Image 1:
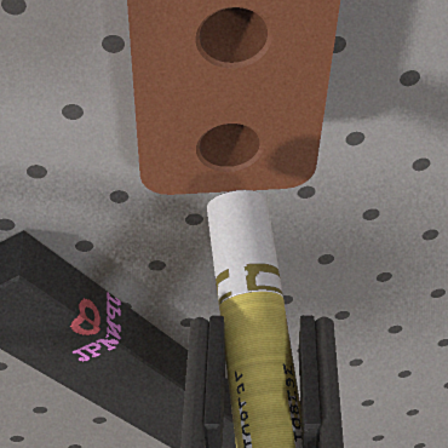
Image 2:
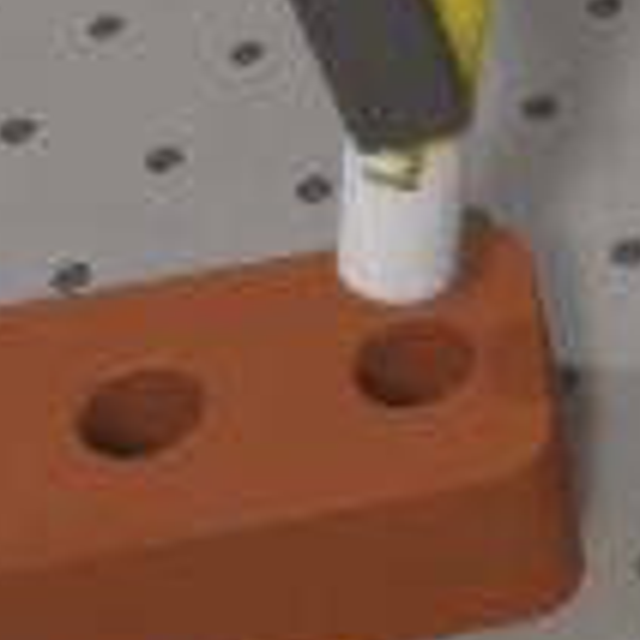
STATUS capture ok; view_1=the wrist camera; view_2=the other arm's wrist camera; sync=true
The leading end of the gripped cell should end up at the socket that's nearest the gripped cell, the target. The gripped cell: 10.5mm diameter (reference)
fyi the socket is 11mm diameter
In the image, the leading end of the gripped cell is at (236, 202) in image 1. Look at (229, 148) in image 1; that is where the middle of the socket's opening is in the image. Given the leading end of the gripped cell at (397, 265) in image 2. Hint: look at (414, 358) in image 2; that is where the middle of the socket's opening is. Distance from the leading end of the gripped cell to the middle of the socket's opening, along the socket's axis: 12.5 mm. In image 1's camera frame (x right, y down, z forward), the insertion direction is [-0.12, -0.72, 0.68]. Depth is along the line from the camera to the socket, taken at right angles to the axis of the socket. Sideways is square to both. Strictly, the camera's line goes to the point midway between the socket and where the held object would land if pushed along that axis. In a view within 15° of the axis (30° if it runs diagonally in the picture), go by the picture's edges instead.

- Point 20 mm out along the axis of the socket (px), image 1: (241, 233)
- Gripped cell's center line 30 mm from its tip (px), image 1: (261, 374)
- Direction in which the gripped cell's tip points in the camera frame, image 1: [-0.14, -0.87, 0.47]
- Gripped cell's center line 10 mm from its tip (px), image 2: (405, 182)
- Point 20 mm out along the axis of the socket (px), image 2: (370, 210)
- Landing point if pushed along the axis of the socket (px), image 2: (423, 355)
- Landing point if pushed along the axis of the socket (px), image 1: (230, 151)

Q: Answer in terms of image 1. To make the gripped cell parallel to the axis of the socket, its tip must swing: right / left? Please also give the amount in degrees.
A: Right, 1 degree

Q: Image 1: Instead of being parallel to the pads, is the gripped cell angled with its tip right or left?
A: Left

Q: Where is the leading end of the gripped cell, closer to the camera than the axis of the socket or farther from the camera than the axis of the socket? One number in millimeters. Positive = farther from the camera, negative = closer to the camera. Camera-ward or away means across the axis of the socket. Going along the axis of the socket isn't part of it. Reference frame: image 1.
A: 0.9

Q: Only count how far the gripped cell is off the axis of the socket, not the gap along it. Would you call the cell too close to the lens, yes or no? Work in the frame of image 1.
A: No

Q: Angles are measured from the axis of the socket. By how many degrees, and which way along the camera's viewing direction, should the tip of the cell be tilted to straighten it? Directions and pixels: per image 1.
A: 15° away from the camera

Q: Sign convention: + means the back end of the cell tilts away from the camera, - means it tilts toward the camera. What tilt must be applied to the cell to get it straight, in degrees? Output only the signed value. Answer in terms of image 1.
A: -15
